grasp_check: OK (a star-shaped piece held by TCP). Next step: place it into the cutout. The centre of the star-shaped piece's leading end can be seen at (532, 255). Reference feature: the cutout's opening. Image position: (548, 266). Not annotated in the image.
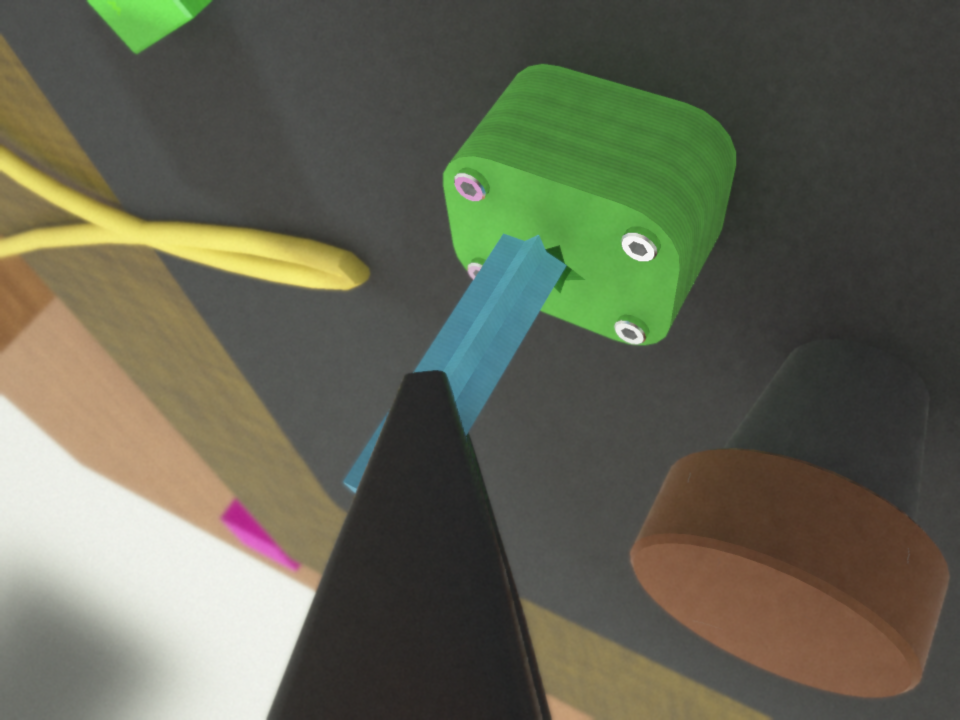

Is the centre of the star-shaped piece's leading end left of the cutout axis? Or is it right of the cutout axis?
Left
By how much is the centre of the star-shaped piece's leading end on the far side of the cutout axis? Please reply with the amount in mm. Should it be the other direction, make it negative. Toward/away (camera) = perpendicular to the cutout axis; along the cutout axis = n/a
-6.9
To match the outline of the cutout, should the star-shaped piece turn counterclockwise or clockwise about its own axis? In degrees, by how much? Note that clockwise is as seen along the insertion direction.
Clockwise, 5.3 deg
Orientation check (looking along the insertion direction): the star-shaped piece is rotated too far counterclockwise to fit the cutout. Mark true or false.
True
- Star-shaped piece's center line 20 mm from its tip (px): (464, 365)
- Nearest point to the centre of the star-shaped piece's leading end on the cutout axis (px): (534, 287)
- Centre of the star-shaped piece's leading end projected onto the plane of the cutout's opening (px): (547, 233)
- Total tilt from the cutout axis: 1.5 deg
